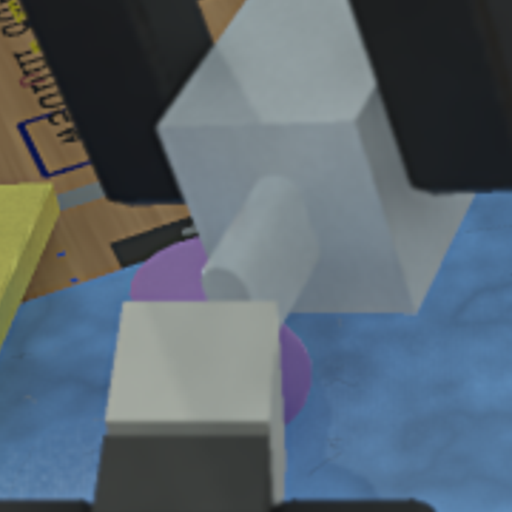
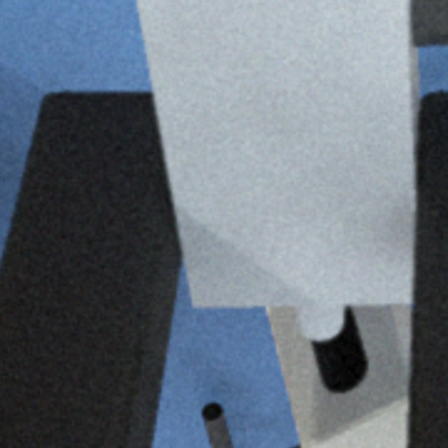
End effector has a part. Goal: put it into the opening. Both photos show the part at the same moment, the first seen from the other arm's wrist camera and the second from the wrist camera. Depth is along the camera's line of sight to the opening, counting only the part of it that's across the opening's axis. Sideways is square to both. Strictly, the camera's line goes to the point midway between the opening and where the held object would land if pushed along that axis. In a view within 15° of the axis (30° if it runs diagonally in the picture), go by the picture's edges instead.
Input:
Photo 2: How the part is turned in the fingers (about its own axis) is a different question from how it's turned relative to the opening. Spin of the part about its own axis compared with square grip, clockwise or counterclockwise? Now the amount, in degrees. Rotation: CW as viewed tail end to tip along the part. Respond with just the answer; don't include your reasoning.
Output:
counterclockwise, 1°
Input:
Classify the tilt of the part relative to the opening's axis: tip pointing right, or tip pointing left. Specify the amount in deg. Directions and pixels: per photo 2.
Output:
left, 18°
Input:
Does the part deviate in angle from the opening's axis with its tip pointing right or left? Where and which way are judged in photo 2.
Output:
left
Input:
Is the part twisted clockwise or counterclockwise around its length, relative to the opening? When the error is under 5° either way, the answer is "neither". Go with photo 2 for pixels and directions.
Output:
clockwise
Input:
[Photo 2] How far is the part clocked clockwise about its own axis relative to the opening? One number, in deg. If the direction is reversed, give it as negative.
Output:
15
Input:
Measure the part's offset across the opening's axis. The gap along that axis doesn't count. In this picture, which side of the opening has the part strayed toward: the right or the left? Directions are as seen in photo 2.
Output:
It has strayed toward the right.
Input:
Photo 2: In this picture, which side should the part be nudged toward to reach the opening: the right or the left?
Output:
It should be nudged toward the left.
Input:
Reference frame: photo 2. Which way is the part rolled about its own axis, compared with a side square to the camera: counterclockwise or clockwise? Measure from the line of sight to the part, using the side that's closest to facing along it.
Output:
clockwise
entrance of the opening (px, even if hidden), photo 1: x=207, y=380
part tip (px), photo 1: x=233, y=312
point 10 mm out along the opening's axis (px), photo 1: x=216, y=299
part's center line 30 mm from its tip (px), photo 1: x=355, y=108
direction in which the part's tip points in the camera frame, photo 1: [-0.32, 0.64, -0.69]
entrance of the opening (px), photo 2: x=337, y=345
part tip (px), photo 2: x=321, y=297
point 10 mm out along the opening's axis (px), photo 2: x=296, y=291
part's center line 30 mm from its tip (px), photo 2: x=297, y=69
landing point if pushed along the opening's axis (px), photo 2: x=353, y=340
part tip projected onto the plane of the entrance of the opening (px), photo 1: x=227, y=378
